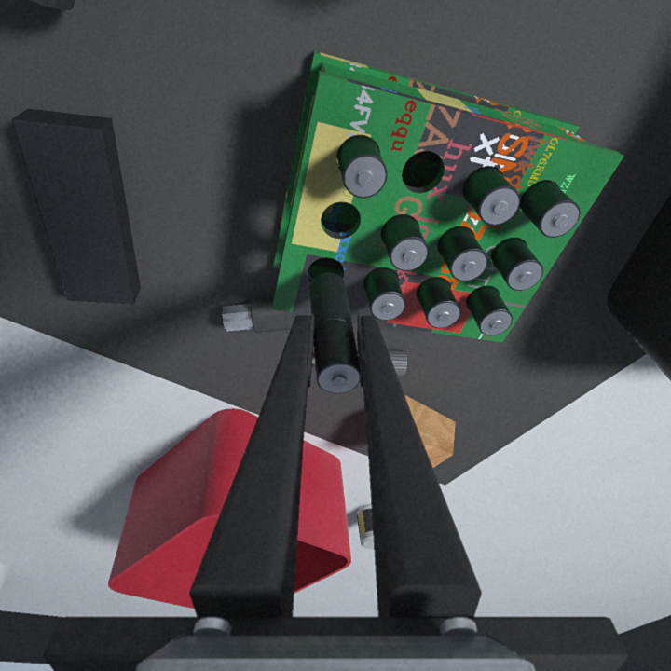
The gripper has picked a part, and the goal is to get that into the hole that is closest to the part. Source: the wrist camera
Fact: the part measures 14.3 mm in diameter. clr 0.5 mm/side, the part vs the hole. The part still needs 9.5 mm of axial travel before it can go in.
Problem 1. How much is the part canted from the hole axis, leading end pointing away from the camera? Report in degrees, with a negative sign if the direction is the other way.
0
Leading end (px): x=327, y=287
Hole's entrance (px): x=325, y=273
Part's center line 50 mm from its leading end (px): x=339, y=379
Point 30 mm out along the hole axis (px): x=331, y=319
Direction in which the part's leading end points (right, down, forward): [-0.09, -0.66, 0.75]
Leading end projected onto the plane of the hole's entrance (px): x=325, y=274
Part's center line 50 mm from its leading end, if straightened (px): x=339, y=379
